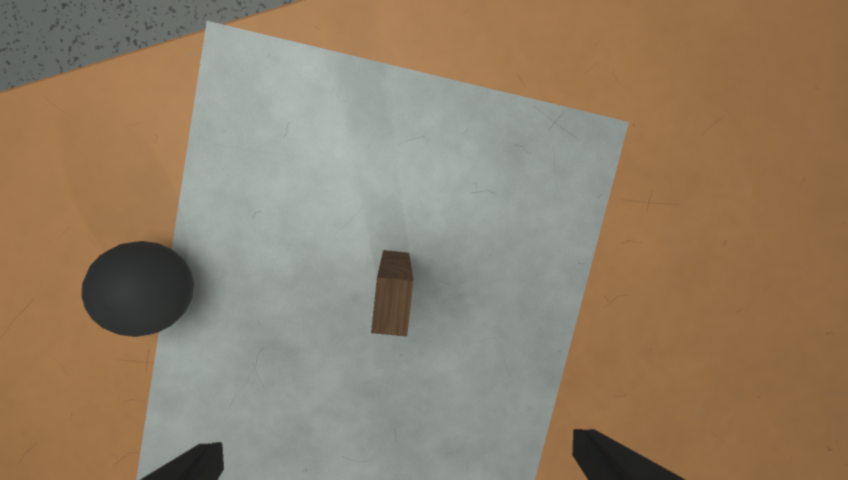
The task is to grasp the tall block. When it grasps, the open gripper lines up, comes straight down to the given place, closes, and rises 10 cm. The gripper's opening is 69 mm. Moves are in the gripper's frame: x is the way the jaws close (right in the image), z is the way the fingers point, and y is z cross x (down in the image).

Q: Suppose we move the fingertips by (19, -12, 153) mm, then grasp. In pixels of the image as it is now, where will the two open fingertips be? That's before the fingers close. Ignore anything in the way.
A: (370, 259) and (498, 257)

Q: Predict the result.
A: A finger catches its edge, and pushes it aside.
